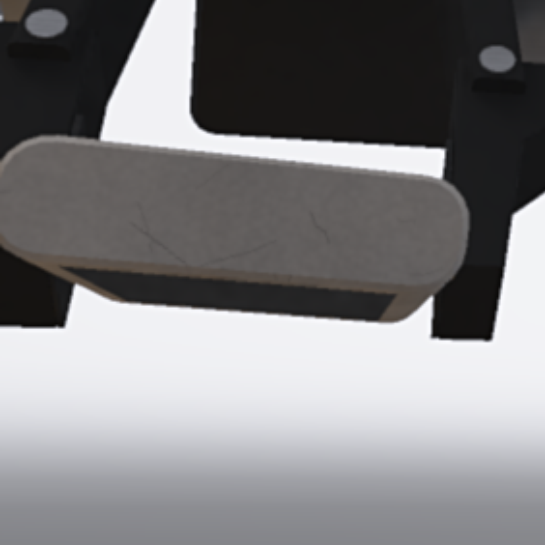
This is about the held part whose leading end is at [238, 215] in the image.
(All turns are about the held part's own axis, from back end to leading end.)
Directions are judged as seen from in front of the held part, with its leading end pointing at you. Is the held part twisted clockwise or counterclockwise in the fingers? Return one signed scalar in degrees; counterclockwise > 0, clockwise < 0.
-3
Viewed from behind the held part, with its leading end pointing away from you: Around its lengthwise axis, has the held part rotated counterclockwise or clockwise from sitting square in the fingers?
Counterclockwise
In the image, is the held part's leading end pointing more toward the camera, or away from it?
Toward
